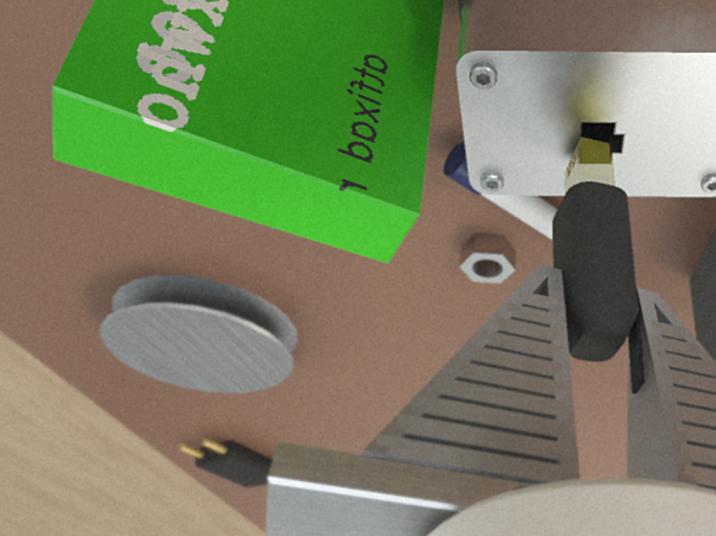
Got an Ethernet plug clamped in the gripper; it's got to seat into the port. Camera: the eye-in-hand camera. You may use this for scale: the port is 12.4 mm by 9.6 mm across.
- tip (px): x=586, y=157
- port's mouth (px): x=596, y=143
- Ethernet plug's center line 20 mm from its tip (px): x=590, y=227
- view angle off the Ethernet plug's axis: 46.3°
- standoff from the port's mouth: 3 mm
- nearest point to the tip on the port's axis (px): x=597, y=151
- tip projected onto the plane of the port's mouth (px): x=585, y=149

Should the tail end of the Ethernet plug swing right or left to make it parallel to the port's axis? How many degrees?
1.1° left

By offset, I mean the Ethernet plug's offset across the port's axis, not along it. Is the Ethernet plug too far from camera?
Yes

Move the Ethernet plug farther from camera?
No

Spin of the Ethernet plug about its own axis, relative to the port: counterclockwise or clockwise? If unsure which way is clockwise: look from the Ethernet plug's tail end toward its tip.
clockwise
